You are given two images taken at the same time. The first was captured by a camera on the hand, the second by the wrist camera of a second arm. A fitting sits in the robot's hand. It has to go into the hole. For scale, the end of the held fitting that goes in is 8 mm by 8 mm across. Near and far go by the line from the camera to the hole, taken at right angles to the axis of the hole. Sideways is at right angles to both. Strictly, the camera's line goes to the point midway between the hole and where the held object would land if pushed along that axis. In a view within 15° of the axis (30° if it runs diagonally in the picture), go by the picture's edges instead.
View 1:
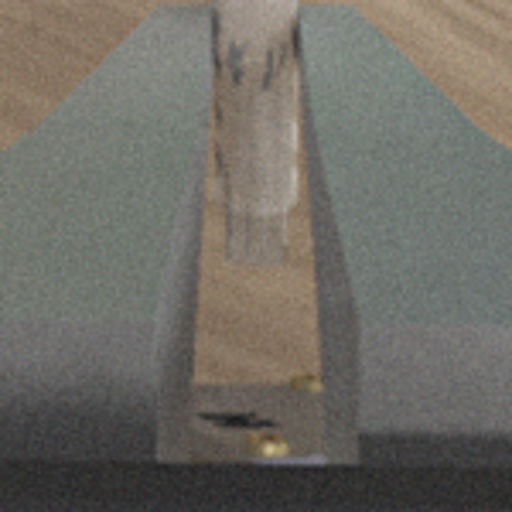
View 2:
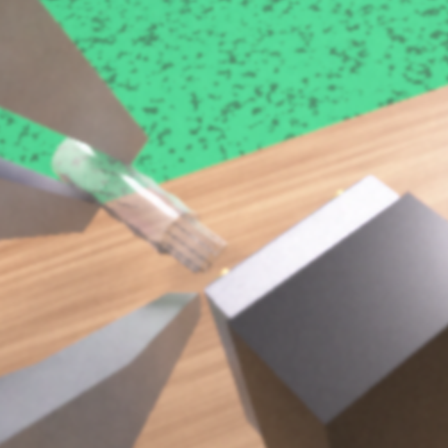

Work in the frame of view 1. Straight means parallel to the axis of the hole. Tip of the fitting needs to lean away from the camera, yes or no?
No
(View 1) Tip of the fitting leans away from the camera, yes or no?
Yes
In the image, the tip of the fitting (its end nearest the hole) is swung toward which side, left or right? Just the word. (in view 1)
right
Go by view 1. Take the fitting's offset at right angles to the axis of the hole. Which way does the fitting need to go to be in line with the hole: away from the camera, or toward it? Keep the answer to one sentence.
It needs to go toward the camera.
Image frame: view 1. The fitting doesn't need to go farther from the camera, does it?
No, it doesn't.
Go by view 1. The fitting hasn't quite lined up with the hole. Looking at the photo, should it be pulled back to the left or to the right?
It should be pulled back to the left.
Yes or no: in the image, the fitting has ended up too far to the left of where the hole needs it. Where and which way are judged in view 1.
No
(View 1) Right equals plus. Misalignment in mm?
1 mm
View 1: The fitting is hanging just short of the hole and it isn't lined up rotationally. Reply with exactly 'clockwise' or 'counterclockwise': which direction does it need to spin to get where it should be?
counterclockwise
